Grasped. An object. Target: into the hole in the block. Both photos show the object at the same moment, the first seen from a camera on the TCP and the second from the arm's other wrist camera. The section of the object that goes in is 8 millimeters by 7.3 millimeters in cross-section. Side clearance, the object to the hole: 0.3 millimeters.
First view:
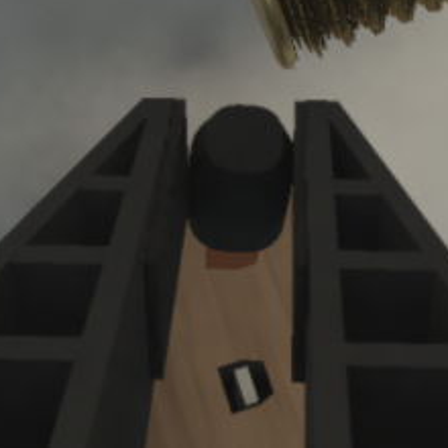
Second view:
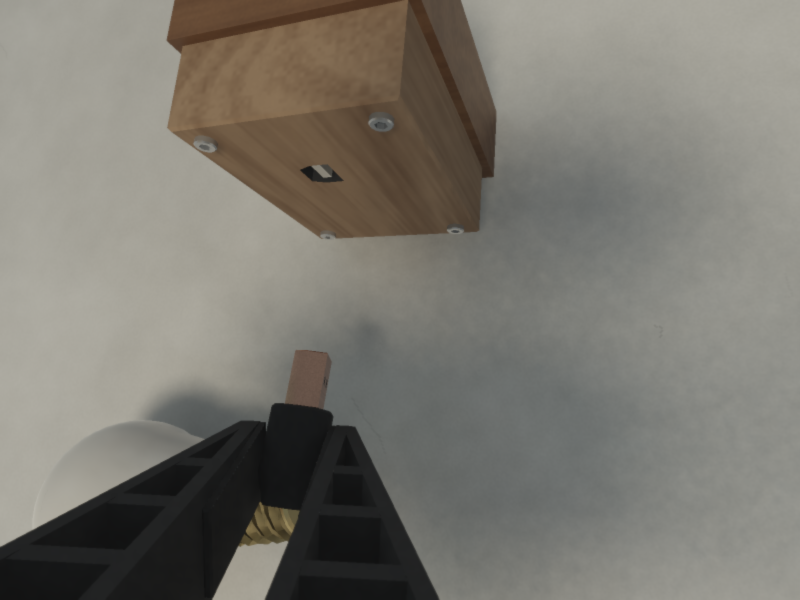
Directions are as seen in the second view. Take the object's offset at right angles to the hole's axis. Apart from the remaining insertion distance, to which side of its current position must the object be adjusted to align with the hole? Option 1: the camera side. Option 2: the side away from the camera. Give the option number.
1
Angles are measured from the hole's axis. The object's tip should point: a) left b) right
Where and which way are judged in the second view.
a
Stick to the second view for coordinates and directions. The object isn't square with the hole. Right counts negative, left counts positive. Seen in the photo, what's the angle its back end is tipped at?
4°
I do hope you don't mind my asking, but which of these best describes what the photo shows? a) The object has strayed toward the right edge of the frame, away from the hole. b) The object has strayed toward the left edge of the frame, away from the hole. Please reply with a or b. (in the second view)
a
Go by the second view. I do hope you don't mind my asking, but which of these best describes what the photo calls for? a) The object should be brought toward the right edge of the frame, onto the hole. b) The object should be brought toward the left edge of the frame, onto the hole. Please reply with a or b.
b
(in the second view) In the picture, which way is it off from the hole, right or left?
right
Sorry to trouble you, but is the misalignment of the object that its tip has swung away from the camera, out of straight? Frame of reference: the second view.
Yes
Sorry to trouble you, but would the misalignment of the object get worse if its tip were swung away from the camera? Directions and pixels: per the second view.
Yes
